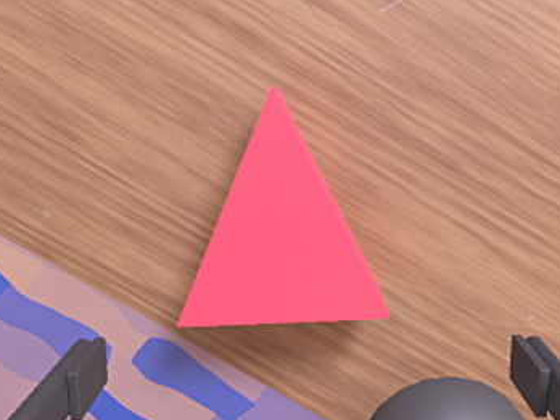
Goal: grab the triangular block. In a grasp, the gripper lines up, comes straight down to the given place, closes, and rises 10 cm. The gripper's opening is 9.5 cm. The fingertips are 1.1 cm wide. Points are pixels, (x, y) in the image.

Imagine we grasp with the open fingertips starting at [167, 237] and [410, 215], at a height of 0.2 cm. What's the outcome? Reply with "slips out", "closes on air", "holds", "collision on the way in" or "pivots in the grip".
holds
